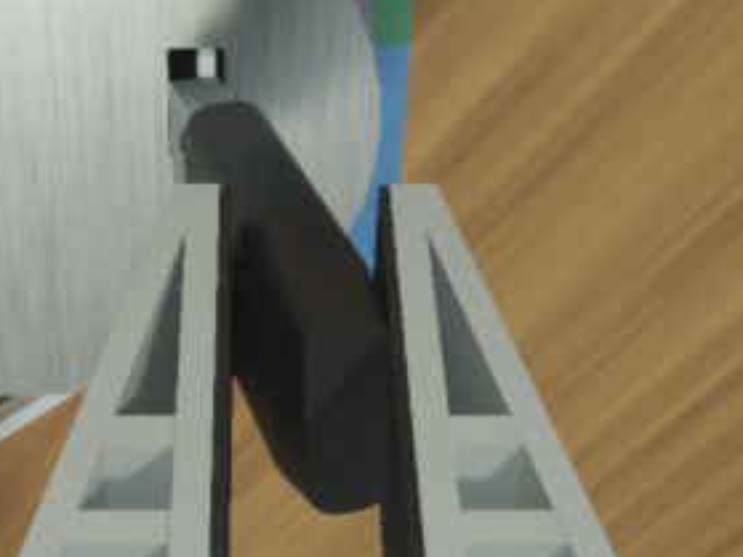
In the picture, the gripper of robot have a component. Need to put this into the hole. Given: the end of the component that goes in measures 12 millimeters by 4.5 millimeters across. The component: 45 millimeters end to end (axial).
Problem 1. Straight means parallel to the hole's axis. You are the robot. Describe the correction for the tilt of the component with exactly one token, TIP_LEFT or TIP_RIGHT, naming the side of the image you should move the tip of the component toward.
TIP_RIGHT
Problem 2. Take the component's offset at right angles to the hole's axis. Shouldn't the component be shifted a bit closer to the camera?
Yes
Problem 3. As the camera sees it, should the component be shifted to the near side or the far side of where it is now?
the near side
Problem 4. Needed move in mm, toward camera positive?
1.6 mm
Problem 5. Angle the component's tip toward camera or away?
toward
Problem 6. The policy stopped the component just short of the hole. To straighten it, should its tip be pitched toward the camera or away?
Its tip should be pitched toward the camera.
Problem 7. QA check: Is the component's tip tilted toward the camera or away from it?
The tip is tilted 17° away from the camera.
